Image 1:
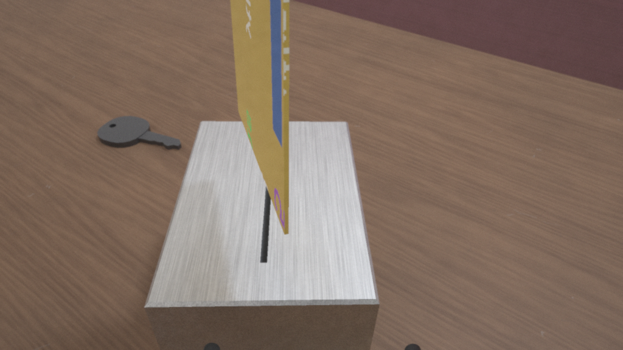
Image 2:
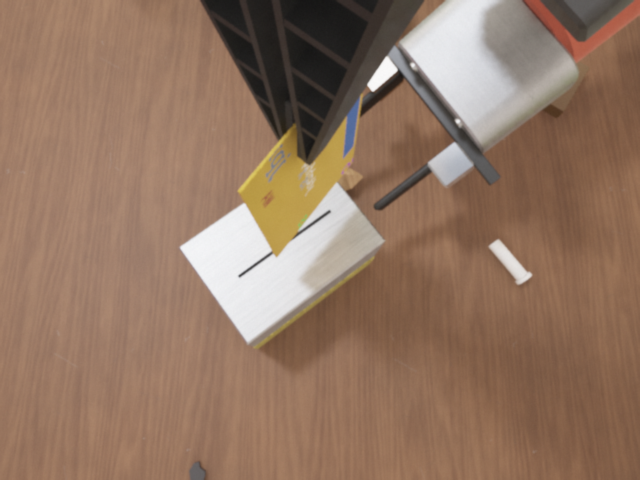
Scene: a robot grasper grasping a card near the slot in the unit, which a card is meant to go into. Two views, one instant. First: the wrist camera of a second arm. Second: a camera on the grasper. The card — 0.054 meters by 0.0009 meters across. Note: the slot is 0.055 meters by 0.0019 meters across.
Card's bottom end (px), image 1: [258, 161]
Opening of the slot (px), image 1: [268, 193]
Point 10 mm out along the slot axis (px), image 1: [266, 167]
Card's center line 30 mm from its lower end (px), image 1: [253, 41]
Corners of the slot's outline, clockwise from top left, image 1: [269, 142], [274, 142], [267, 261], [260, 261]
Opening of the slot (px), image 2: [285, 243]
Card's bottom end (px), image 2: [314, 208]
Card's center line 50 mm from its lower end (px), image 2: [311, 164]
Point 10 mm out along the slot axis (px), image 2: [284, 237]
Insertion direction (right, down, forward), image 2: [-0.05, 0.25, 0.97]
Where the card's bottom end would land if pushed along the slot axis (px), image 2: [313, 224]
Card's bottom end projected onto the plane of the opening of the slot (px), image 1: [263, 230]
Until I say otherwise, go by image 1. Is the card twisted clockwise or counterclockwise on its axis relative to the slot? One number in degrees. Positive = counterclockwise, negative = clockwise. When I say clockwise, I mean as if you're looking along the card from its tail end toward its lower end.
15.4
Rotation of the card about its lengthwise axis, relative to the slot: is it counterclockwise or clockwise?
Counterclockwise
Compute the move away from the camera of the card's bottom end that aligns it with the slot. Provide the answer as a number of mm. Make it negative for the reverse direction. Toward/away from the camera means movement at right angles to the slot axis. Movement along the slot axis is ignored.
16
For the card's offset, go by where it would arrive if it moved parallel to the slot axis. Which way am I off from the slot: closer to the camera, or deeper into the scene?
Closer to the camera.
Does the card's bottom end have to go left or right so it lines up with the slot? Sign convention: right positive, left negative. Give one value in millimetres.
2
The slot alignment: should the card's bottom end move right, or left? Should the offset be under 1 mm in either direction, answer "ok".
Right
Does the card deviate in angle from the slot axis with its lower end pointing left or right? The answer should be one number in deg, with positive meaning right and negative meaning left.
-0.9
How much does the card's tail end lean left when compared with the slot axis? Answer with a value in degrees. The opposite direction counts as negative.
-0.9
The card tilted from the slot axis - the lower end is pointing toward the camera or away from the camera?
Toward
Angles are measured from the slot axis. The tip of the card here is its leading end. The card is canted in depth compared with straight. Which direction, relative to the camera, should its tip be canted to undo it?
Away from the camera
